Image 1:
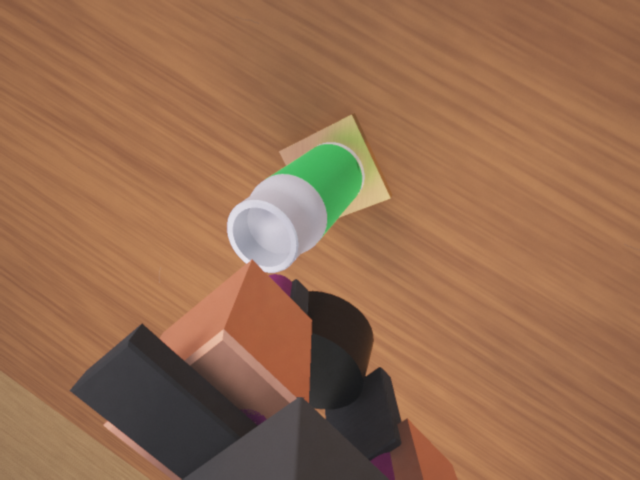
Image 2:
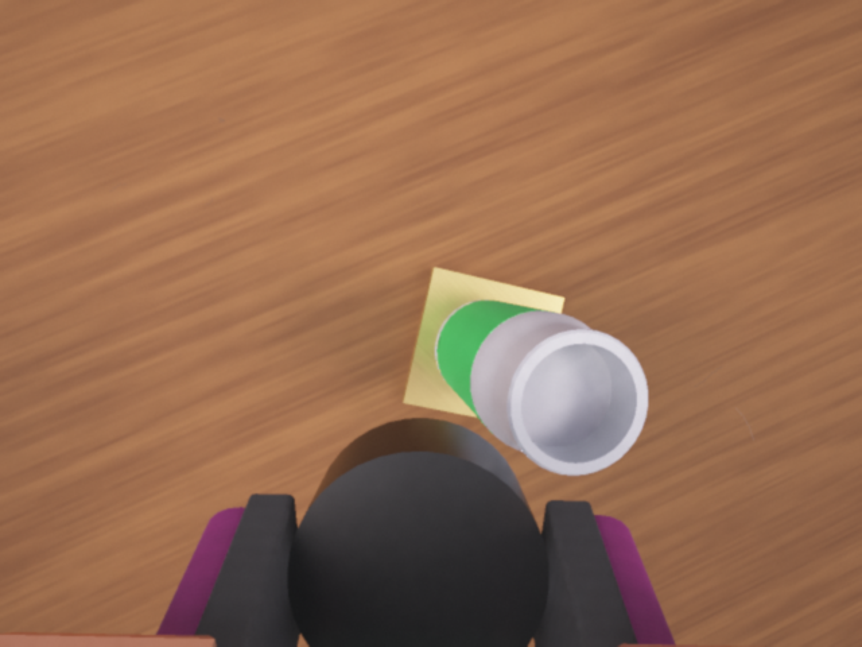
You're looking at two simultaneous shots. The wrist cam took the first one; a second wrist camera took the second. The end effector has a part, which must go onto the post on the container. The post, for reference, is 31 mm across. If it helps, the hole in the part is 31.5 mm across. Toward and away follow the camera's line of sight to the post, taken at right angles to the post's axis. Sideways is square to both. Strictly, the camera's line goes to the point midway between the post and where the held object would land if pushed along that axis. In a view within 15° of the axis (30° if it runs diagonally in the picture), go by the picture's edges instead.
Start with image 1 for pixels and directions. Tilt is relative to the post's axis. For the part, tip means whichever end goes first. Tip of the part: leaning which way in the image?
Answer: Left
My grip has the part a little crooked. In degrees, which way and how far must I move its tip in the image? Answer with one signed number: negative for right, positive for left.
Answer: -8°
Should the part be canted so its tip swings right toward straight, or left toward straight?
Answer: Right
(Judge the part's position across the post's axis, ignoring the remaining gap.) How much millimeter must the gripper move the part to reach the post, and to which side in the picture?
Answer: 38.5 mm to the left
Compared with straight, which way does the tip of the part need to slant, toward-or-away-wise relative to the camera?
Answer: Away from the camera
